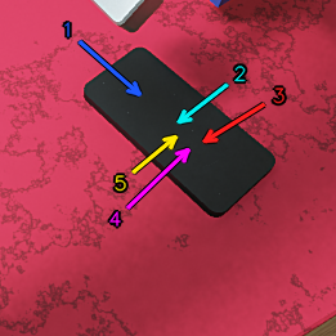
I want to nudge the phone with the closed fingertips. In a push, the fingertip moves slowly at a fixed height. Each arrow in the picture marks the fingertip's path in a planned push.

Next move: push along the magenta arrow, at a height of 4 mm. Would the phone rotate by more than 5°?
Yes
